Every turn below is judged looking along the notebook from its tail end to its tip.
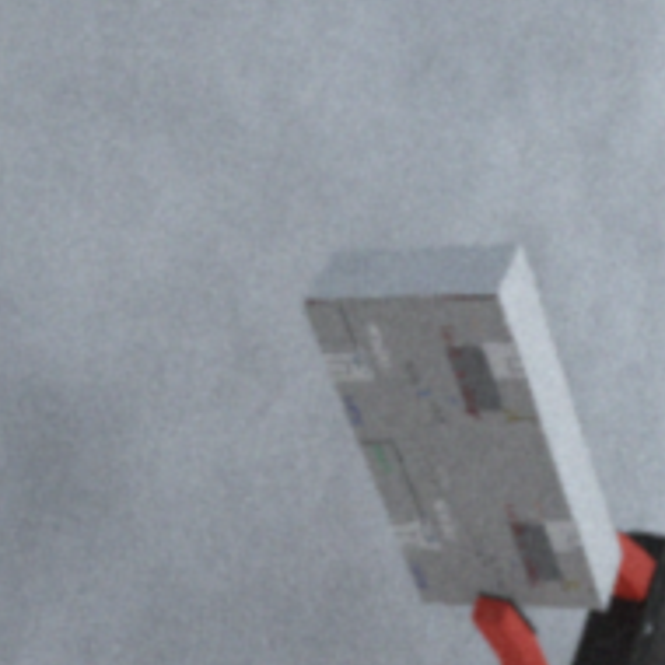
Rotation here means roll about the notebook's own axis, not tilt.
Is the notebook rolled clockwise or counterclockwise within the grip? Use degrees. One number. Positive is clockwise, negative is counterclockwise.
10
